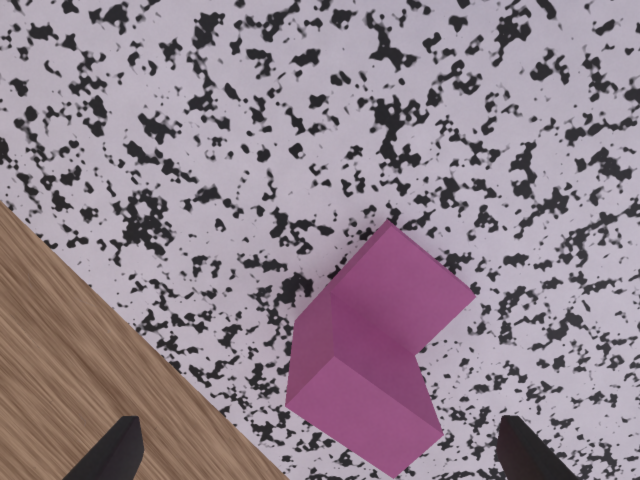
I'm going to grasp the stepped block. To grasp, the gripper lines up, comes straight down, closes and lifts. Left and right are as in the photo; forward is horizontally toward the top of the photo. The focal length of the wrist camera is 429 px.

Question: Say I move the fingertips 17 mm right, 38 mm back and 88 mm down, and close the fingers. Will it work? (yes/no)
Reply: yes
